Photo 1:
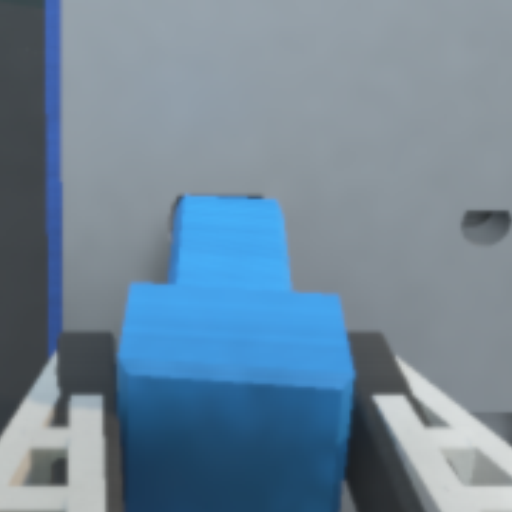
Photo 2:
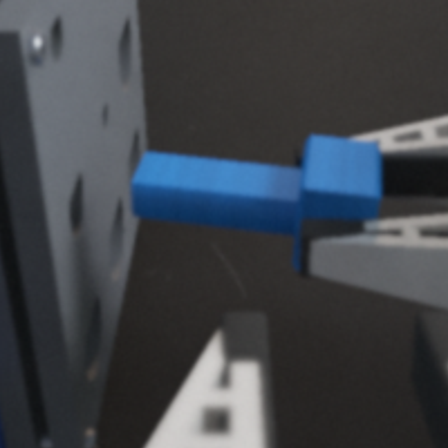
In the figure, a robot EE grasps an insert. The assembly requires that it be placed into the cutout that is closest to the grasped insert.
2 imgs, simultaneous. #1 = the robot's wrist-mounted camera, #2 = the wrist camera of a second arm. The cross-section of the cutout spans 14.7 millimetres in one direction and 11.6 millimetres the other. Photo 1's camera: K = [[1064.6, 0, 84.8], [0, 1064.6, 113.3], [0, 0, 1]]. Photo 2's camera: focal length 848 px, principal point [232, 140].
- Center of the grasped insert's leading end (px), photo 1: [228, 226]
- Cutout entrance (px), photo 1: [219, 223]
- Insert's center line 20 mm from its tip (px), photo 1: [228, 302]
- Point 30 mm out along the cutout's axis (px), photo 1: [249, 324]
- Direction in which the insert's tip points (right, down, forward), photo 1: [0.12, -0.34, 0.93]
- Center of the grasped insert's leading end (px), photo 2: [139, 183]
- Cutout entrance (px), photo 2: [77, 202]
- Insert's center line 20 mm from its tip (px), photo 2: [233, 193]
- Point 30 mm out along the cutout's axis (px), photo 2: [216, 204]
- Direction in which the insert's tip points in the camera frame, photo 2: [-0.99, -0.11, 0.11]
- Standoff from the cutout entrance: 13.9 mm
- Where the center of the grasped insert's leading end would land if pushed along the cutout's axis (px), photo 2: [73, 182]
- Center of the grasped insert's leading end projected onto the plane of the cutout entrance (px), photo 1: [216, 187]
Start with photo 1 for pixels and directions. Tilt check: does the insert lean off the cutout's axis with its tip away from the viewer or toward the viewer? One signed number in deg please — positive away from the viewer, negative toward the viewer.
0
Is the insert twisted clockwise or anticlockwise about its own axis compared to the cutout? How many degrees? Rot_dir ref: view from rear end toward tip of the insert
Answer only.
0 deg
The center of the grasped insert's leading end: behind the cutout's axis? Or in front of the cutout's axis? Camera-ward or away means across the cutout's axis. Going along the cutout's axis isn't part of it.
In front
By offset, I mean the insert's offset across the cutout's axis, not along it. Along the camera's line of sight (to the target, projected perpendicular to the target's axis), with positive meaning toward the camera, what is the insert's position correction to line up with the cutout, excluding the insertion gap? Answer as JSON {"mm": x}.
{"mm": -5.6}
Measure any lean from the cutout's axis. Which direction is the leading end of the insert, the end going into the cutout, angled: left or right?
right
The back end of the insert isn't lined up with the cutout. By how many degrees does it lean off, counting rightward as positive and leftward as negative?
-8°
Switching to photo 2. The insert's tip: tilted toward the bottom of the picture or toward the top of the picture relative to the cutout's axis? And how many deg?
6 deg up
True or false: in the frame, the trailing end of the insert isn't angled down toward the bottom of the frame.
False
